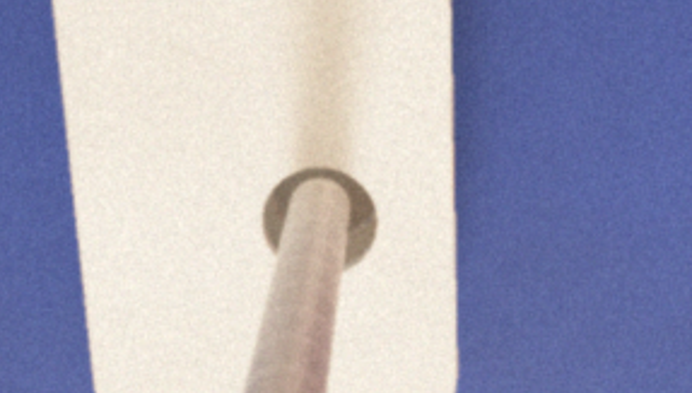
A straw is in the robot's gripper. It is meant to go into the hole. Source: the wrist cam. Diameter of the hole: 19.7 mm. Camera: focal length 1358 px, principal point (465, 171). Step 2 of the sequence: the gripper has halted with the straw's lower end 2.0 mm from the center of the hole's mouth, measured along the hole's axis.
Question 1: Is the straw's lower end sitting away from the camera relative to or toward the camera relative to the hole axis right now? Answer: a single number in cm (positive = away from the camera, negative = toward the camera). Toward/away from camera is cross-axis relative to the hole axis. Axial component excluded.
-0.35
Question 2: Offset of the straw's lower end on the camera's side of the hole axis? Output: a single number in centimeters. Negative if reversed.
+0.35
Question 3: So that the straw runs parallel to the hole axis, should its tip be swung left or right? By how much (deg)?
0°
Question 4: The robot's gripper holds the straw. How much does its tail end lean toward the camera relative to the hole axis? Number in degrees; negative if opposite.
0
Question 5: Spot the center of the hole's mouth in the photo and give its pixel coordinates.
(319, 222)
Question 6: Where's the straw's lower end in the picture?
(320, 206)
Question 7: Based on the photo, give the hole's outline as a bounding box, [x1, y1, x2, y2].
[261, 167, 377, 276]
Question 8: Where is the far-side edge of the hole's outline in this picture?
(310, 275)
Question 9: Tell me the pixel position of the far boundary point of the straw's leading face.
(315, 234)
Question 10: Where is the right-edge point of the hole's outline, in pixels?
(377, 232)
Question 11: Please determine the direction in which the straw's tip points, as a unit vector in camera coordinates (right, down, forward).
[-0.04, -0.30, 0.95]
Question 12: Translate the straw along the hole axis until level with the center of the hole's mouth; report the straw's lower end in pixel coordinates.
(320, 202)
